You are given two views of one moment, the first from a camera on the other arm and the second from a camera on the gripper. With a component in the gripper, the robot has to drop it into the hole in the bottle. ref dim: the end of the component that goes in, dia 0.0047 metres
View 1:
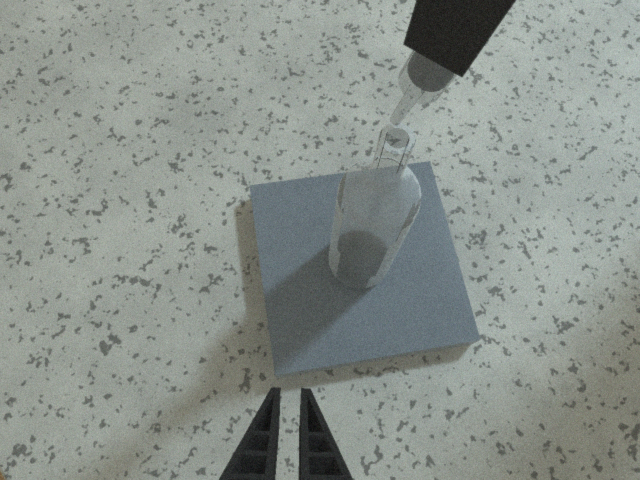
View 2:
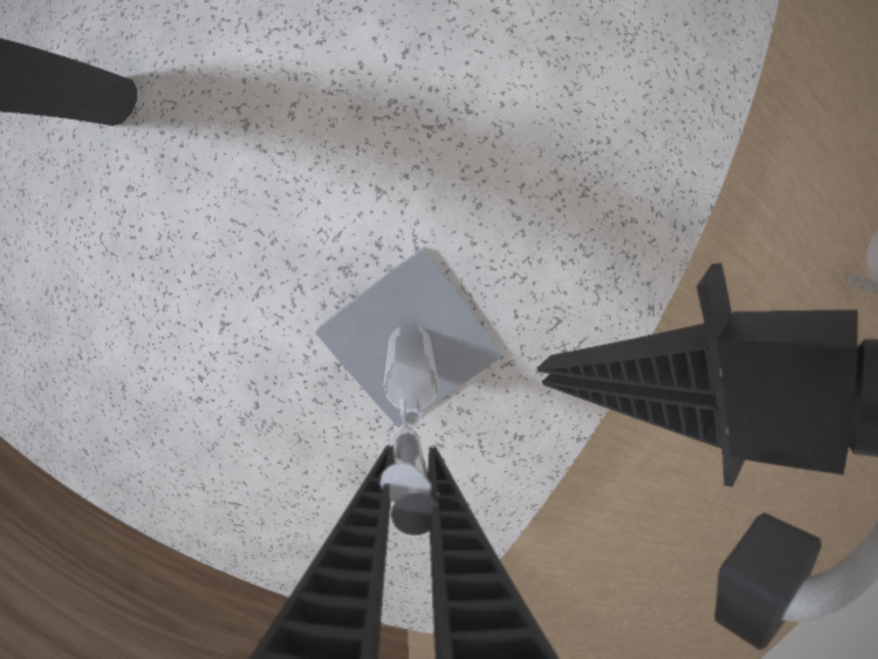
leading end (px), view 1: (395, 119)
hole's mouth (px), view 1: (397, 138)
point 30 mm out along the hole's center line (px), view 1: (417, 76)
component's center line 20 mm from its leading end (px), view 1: (417, 87)
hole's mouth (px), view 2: (412, 418)
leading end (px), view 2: (404, 426)
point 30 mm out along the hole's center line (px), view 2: (413, 448)
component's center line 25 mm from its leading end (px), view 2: (406, 443)
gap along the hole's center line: 2.7 mm
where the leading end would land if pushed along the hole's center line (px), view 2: (404, 423)
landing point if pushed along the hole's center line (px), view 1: (393, 124)
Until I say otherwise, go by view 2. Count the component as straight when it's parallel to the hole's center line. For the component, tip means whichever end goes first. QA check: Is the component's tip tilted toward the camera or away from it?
The tip is tilted 11° away from the camera.
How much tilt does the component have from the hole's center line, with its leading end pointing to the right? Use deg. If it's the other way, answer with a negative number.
-2
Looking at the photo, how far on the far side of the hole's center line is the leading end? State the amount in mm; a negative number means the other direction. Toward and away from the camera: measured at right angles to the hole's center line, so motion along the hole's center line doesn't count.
+3.2
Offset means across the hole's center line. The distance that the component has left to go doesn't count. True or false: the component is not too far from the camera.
False
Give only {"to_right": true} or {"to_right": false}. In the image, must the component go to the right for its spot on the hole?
{"to_right": true}
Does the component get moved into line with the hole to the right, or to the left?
right
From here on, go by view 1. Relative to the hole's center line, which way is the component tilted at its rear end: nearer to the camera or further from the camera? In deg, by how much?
4° nearer
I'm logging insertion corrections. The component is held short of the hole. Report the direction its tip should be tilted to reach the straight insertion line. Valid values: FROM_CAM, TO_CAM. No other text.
TO_CAM
